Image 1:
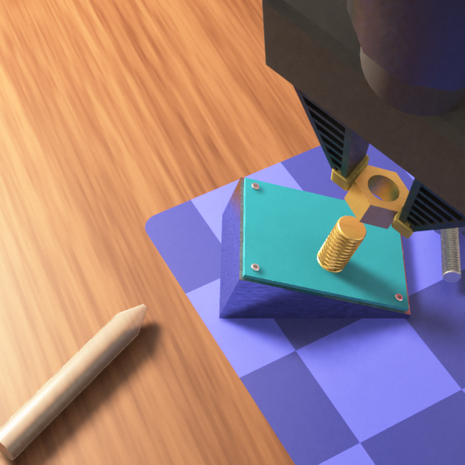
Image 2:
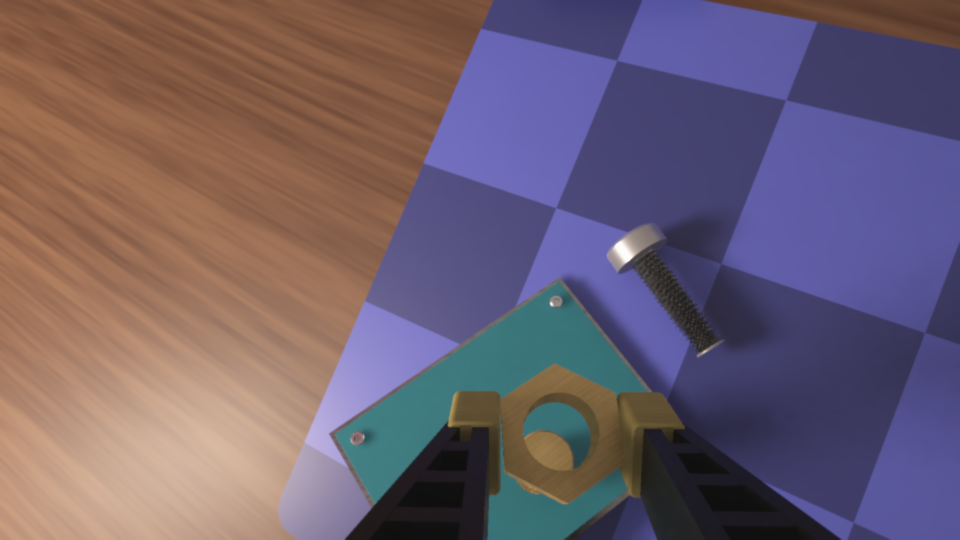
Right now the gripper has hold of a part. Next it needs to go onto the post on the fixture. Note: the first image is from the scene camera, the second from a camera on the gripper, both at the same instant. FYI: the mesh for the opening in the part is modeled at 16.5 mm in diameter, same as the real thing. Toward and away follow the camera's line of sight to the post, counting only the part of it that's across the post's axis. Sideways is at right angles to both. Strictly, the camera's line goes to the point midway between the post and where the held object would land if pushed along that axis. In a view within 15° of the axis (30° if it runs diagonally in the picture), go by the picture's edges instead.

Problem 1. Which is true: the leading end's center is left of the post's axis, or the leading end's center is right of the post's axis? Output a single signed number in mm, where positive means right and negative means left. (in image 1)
2.2
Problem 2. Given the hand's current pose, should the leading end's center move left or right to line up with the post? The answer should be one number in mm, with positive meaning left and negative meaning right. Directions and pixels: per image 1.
2.2
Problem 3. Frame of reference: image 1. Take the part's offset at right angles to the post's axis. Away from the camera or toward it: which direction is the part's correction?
Toward the camera.
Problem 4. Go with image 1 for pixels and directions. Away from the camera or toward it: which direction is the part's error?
Away from the camera.
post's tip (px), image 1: [352, 227]
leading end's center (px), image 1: [372, 205]
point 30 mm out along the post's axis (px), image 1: [377, 189]
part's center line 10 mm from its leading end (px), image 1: [380, 192]
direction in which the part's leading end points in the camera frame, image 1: [-0.31, 0.60, 0.74]
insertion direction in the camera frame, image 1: [-0.31, 0.60, 0.74]
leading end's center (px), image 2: [555, 437]
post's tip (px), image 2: [544, 460]
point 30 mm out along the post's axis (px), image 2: [554, 450]
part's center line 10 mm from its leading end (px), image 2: [559, 432]
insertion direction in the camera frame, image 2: [0.03, 0.37, 0.93]
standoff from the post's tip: 15.6 mm
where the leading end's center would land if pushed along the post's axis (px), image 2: [550, 443]
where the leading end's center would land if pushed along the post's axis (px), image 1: [359, 225]
